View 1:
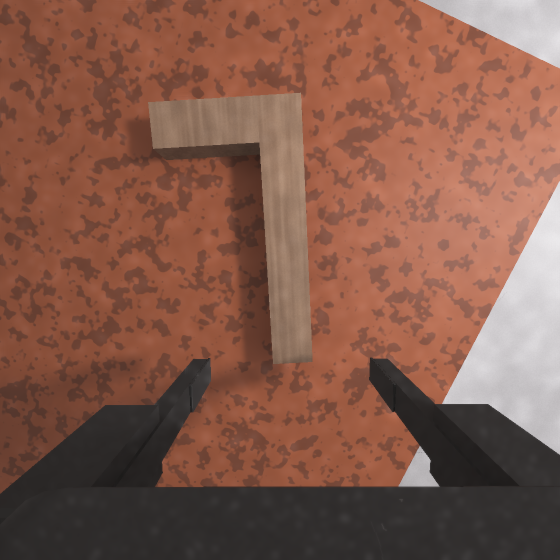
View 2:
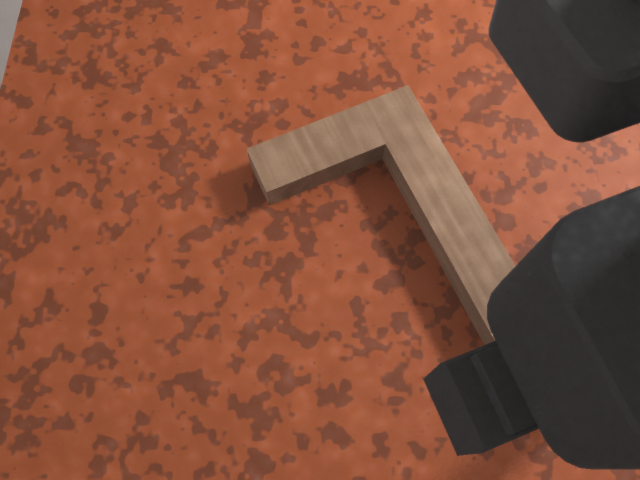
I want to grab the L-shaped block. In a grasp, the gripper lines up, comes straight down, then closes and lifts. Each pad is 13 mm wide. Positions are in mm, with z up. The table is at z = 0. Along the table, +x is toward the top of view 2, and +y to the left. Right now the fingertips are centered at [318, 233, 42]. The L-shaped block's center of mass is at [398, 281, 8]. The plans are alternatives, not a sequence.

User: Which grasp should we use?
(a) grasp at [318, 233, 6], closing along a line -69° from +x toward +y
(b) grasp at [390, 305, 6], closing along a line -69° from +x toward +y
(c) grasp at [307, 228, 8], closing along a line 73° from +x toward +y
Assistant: (a)

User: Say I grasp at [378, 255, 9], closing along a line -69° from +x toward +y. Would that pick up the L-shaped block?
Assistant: Yes.

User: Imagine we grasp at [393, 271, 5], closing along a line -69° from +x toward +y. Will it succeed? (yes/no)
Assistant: yes

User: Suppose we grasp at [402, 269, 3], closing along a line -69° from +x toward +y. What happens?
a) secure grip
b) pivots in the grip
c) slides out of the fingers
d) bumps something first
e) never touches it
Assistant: a

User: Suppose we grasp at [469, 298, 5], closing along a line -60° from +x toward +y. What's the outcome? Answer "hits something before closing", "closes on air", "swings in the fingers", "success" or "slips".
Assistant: hits something before closing

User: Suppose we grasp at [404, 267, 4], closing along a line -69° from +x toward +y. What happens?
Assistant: It's held firmly, and lifts cleanly.

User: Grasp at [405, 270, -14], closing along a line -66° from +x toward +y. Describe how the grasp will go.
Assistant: A finger hits the table on the way in.

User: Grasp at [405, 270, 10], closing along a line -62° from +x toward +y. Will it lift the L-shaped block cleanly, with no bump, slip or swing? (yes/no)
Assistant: yes
